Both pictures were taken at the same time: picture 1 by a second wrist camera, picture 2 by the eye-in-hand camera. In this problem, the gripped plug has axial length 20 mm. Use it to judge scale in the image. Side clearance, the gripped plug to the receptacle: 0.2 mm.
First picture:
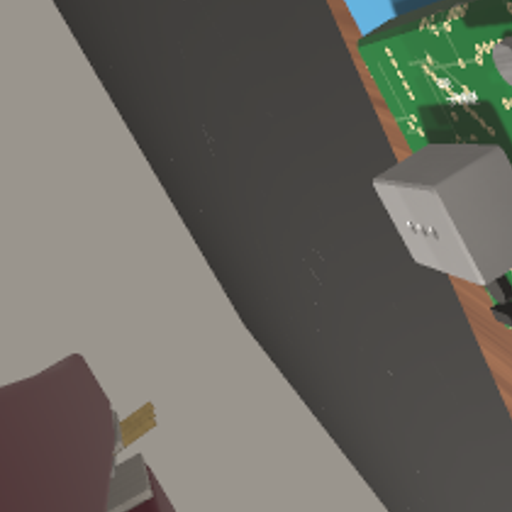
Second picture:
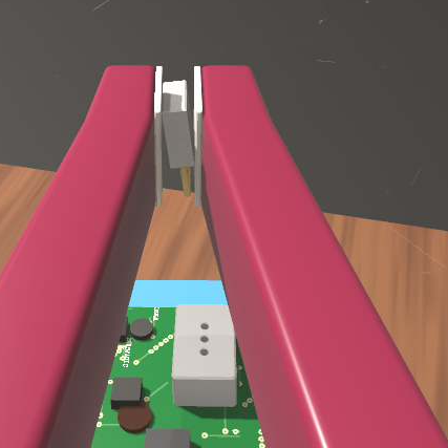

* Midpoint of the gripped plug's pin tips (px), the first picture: [153, 412]
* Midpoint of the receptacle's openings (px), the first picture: [422, 230]
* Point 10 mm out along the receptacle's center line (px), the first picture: [351, 273]
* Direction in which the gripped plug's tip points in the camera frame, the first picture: [0.79, -0.59, -0.18]
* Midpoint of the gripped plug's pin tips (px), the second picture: [187, 184]
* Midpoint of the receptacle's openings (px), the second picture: [204, 338]
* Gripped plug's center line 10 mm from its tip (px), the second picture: [181, 140]
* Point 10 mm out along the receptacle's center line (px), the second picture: [203, 304]
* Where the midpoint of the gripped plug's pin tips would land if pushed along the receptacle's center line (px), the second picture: [193, 332]
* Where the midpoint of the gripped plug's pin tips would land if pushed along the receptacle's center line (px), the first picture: [426, 245]

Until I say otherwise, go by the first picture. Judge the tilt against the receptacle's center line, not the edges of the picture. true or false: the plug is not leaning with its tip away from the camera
true

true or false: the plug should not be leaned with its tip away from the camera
false

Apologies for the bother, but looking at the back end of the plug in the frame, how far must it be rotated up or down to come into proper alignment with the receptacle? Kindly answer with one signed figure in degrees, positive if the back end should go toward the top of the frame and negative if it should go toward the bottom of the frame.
+4.4°

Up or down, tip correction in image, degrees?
Down 4.4°

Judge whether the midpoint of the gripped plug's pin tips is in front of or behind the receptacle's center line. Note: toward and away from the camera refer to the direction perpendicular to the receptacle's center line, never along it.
Behind

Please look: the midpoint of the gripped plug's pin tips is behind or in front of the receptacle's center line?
Behind

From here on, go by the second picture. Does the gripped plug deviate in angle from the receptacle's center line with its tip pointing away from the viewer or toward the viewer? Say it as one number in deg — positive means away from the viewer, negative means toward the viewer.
-2.6

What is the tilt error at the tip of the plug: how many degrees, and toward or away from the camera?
2.6° toward the camera
